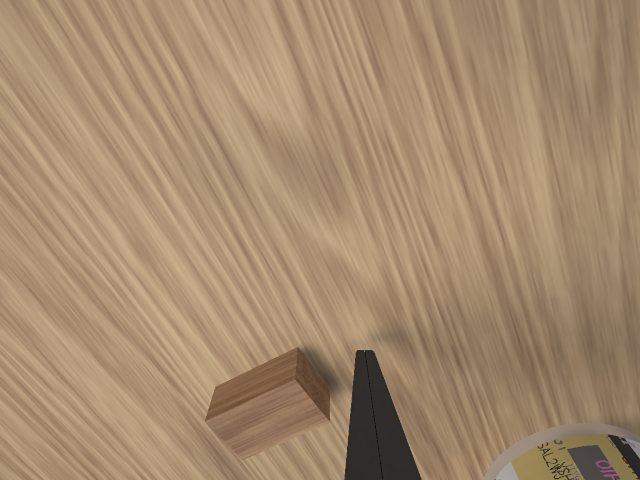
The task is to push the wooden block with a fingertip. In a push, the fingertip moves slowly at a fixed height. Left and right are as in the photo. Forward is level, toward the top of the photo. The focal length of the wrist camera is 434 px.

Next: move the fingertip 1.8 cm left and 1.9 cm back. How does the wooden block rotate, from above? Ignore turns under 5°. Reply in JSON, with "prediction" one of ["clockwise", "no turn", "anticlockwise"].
{"prediction": "clockwise"}
